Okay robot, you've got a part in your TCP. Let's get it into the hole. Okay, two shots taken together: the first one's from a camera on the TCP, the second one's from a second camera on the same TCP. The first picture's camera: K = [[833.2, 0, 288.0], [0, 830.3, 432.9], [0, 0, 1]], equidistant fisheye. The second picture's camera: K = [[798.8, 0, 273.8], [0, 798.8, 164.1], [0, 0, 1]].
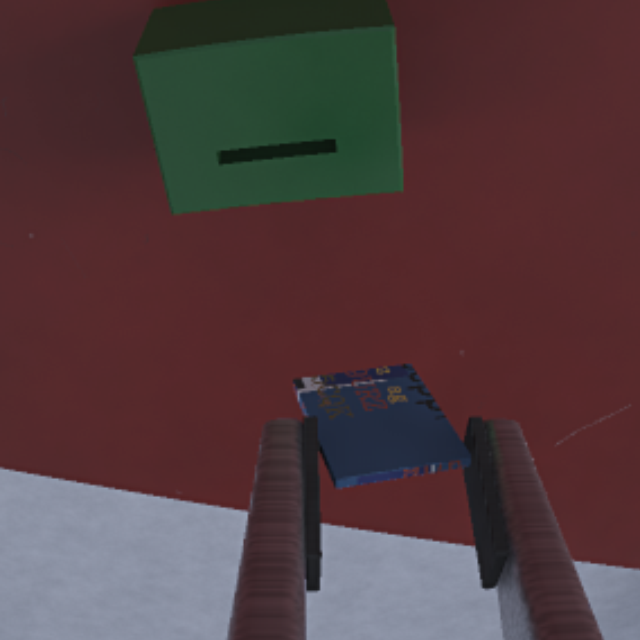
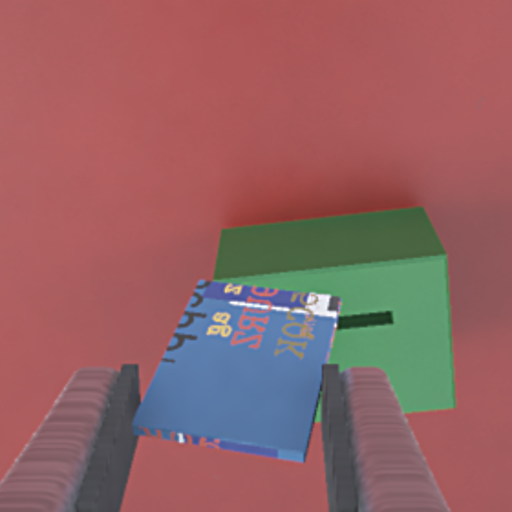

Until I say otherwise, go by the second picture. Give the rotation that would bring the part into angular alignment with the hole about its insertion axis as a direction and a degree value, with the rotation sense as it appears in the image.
anticlockwise 7 deg

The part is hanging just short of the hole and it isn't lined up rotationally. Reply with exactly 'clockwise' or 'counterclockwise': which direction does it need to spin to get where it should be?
counterclockwise

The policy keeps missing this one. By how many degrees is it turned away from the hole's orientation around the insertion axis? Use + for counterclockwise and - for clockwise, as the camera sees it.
-7°

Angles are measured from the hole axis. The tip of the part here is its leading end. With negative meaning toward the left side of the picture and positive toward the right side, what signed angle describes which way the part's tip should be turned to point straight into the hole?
-14°

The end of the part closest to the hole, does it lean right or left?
It leans right.

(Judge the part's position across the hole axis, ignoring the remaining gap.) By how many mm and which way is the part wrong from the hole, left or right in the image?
12.5 mm left

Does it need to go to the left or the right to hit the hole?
right

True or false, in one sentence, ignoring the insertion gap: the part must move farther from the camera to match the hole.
True, it must move farther from the camera.

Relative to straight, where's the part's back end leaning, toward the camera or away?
It's leaning away from the camera.
